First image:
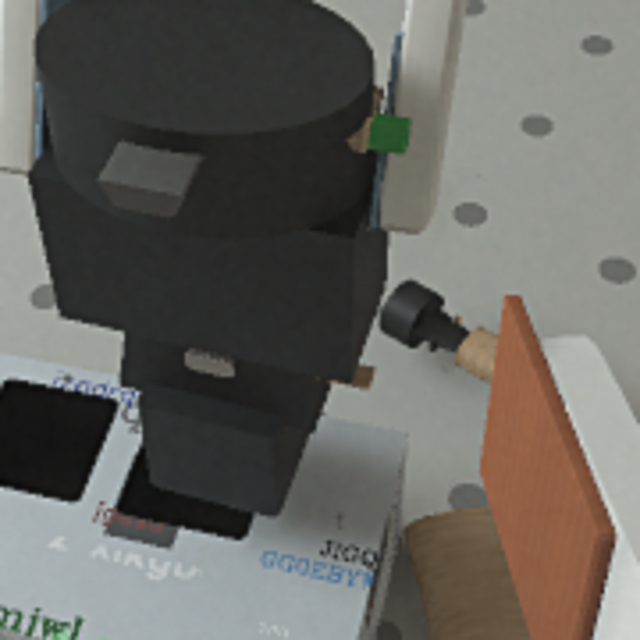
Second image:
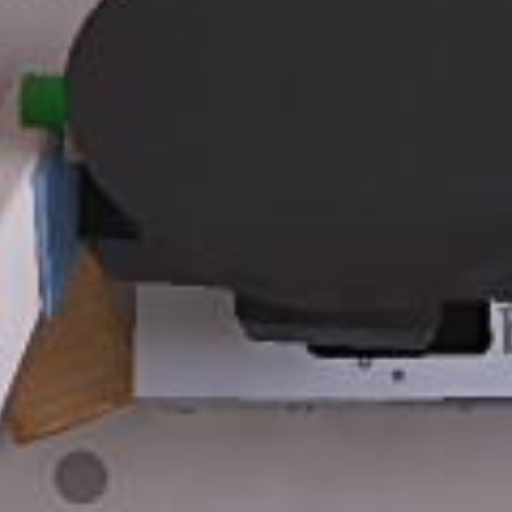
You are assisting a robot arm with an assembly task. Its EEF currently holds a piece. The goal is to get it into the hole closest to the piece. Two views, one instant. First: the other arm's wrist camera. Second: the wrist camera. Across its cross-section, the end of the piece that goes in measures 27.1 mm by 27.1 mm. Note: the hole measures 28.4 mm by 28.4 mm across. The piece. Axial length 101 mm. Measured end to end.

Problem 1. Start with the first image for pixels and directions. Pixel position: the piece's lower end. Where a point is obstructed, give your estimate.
(234, 451)
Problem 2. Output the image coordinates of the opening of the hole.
(198, 471)
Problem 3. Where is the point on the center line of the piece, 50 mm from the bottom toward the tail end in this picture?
(220, 285)
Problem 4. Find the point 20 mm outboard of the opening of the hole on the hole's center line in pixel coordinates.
(191, 414)
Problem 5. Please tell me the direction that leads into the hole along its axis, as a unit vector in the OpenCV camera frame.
[0.11, 0.64, 0.76]
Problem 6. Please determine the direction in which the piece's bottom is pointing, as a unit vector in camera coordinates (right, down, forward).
[0.11, 0.64, 0.76]
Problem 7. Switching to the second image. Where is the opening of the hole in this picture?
(397, 265)
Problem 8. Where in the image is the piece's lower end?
(342, 255)
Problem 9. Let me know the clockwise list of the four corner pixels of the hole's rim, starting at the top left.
(305, 175), (488, 175), (491, 356), (304, 357)
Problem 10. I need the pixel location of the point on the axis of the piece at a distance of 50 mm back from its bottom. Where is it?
(342, 195)
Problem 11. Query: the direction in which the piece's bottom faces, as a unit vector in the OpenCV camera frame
[0.00, 0.31, 0.95]
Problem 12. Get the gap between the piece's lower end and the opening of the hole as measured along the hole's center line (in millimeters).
10.5 mm
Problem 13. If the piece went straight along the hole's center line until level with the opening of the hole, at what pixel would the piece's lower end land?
(342, 265)
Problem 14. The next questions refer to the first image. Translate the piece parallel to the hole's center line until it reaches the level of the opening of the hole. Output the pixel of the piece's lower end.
(237, 480)
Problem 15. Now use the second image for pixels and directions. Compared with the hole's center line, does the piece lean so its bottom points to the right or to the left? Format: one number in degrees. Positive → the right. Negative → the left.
0
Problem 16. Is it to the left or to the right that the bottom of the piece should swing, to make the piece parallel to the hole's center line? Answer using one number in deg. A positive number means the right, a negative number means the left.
0
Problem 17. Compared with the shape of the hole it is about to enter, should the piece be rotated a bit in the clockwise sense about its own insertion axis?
No
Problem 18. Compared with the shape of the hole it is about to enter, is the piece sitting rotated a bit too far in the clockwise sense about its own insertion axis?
Yes
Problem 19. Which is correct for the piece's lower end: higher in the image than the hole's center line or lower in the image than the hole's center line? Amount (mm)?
Higher, 0.1 mm
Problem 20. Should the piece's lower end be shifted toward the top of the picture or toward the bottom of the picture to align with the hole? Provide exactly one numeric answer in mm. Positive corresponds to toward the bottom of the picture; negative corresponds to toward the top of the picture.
0.1
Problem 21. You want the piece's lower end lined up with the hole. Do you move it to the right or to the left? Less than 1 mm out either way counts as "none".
Right
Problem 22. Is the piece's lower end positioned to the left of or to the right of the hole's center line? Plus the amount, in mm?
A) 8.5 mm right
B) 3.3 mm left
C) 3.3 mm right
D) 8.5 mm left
D
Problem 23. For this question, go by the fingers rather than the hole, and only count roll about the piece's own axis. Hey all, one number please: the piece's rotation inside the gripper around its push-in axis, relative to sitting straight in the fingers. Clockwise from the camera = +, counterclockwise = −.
3°
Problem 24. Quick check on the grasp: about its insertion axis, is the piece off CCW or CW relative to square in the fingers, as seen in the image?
CW
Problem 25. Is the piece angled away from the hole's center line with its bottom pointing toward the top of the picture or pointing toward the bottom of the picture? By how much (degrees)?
0 deg
